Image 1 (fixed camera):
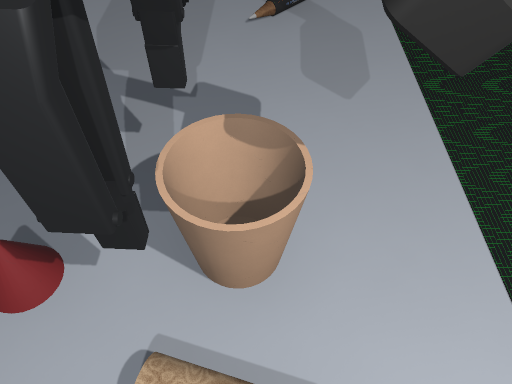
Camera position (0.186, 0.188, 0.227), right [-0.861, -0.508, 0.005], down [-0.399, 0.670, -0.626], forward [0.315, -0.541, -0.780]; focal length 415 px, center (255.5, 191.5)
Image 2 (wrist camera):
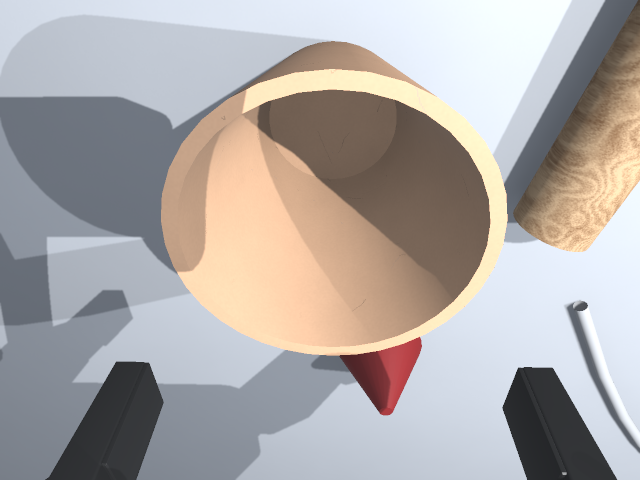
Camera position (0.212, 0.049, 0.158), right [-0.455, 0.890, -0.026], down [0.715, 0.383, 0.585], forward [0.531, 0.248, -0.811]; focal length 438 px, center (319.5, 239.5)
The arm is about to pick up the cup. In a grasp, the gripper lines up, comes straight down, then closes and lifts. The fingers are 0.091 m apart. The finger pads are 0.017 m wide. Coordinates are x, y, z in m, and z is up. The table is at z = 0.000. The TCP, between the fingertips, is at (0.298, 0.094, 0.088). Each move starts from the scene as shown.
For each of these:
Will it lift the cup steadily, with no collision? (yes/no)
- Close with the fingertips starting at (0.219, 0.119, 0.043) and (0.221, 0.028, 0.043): no
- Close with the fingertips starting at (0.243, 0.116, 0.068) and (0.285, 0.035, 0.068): yes
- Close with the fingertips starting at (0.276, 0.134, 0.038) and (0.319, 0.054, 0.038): no
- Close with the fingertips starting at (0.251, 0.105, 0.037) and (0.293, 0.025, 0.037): no
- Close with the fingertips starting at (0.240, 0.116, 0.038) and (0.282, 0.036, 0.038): yes
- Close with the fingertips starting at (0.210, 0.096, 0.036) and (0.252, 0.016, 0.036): no
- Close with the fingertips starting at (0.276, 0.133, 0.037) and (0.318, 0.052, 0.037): no
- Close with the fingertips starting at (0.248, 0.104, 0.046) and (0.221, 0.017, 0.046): no
